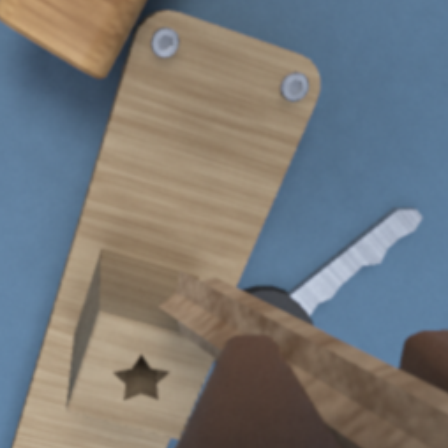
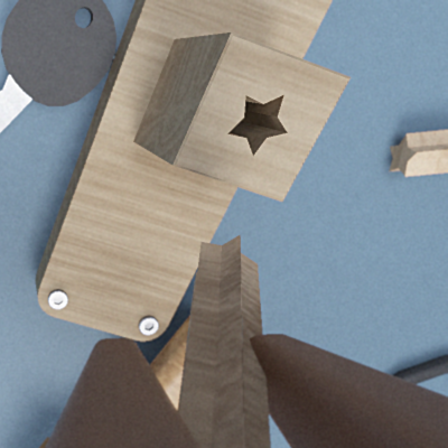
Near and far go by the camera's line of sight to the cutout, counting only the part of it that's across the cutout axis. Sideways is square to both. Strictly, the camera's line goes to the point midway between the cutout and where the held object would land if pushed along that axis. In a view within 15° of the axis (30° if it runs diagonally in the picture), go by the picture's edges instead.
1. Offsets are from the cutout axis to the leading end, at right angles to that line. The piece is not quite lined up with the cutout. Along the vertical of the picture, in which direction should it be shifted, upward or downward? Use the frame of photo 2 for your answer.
Upward

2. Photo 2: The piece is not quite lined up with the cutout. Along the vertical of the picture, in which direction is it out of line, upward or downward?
Downward

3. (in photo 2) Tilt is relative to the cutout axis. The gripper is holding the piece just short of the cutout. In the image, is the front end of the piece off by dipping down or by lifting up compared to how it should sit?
up

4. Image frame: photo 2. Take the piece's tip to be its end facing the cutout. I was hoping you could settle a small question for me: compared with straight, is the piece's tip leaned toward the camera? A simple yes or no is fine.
No

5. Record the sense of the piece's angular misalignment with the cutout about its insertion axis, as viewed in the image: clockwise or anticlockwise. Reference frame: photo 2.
anticlockwise

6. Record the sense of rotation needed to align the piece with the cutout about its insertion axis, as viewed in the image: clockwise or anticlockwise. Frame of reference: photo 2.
clockwise
